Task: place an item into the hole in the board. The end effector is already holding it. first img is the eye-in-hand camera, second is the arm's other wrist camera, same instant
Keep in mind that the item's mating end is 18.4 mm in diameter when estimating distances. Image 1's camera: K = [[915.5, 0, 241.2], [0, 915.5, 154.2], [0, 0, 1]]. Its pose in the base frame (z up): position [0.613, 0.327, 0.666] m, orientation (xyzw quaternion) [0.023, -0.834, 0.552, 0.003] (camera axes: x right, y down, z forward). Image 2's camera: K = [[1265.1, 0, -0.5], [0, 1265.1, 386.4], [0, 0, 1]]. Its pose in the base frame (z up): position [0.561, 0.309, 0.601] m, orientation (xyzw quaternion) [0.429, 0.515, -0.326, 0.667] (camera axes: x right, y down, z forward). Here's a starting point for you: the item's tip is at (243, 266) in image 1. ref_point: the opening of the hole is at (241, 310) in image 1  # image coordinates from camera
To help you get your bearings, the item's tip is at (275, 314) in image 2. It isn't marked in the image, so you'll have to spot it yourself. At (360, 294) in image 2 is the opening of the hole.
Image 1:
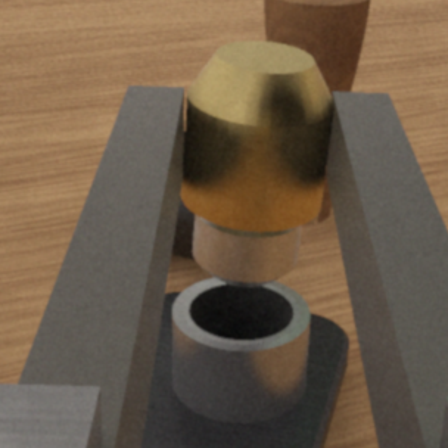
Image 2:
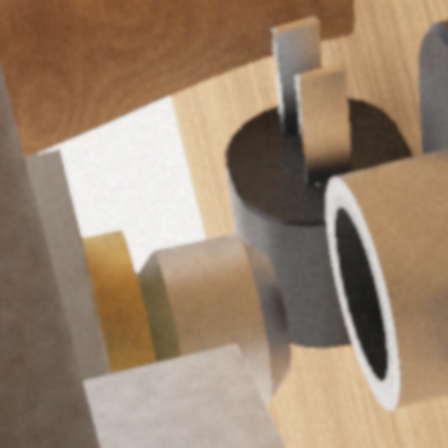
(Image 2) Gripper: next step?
Swing the item's tail end 2° down in the image and 3° farther from the camera, pivoting on its tip. Then slide it straight in.
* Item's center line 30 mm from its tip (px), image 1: (260, 109)
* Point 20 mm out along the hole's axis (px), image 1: (244, 210)
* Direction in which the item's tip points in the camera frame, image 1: [-0.09, 0.90, 0.42]
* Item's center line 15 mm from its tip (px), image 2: (134, 342)
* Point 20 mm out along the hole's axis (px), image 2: (172, 340)
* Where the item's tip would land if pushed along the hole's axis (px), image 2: (360, 293)
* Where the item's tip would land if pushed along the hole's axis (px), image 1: (242, 310)
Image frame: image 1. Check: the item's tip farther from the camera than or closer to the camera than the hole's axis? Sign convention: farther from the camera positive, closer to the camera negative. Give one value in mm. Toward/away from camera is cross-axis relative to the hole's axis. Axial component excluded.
0.0
